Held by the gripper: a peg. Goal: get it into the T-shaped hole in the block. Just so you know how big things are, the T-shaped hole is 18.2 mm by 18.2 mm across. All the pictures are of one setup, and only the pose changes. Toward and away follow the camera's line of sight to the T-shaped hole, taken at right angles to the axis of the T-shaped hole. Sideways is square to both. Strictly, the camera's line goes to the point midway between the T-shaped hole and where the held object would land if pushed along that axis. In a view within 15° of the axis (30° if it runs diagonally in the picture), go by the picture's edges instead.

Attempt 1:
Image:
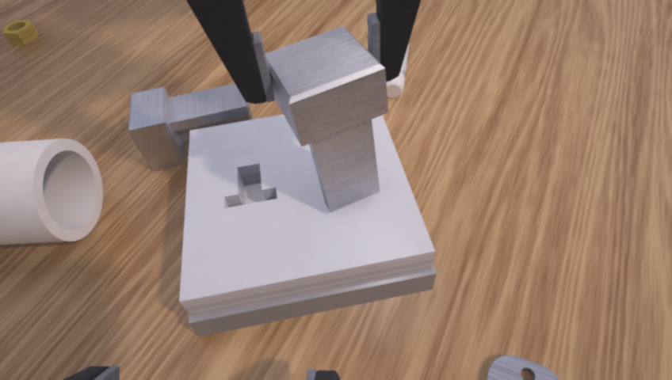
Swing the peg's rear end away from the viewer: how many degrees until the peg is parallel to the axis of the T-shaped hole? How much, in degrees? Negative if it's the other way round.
-3

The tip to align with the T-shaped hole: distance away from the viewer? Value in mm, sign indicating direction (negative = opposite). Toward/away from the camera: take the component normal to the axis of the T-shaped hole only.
12

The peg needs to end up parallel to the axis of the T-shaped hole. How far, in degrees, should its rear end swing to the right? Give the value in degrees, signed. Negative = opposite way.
4

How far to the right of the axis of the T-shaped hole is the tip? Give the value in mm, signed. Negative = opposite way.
32
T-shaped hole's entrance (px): [249, 183]

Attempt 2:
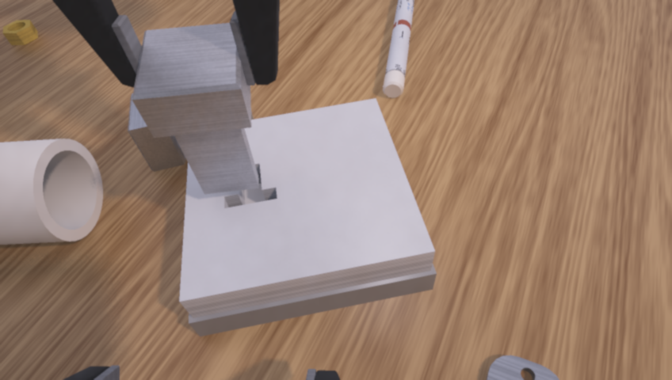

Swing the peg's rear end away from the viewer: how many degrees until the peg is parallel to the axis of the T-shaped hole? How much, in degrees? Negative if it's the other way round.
7

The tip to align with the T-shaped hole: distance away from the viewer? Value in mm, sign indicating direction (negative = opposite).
-3

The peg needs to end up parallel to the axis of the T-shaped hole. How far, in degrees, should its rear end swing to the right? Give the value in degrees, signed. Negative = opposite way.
-1

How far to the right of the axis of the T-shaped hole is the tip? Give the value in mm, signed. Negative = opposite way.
-4
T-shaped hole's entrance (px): [249, 183]

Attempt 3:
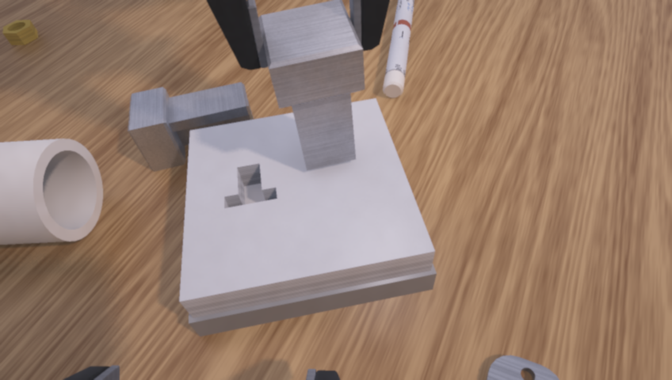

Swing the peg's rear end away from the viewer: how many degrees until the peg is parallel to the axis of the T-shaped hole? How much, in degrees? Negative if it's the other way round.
3

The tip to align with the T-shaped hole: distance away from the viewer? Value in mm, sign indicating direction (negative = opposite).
-7

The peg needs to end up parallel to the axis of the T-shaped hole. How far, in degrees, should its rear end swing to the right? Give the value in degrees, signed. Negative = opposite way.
2

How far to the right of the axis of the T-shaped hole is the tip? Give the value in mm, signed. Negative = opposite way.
30
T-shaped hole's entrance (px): [249, 183]

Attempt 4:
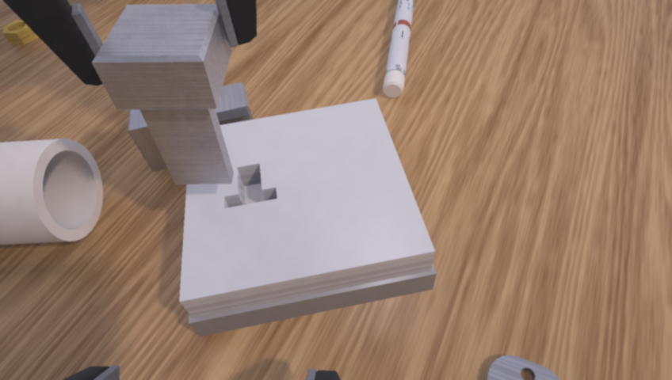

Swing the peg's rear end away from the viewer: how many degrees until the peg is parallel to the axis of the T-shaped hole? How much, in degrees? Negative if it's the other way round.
2

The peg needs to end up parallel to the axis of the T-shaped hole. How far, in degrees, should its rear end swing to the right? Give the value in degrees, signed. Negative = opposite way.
-3

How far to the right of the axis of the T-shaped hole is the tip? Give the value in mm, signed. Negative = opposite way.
-10
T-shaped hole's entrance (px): [249, 183]

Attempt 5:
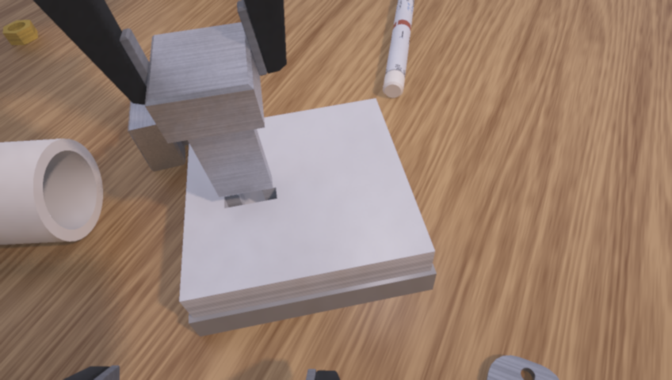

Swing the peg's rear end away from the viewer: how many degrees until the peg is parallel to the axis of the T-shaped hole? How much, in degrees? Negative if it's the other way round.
7

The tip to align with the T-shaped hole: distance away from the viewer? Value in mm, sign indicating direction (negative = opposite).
0
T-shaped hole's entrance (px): [249, 183]

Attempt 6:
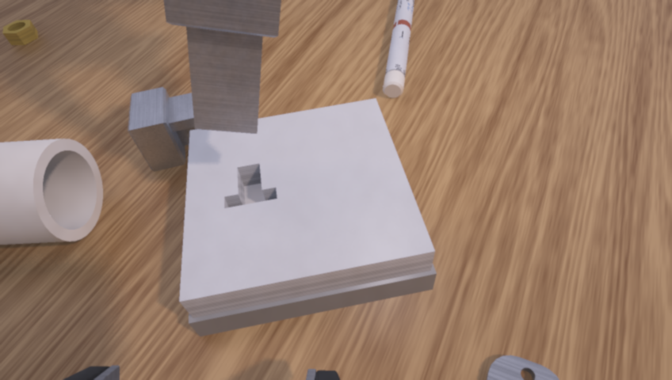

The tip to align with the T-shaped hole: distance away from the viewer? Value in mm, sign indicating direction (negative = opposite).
-5

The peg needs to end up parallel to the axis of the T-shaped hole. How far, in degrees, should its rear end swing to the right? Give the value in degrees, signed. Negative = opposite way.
-15
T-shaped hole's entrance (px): [249, 183]
